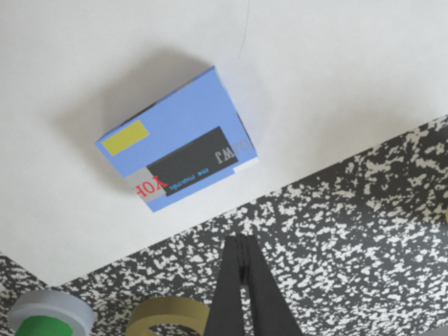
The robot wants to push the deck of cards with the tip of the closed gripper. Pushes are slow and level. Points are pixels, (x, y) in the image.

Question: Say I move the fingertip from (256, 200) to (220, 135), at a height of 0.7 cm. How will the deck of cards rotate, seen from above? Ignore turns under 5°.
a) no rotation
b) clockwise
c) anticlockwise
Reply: c
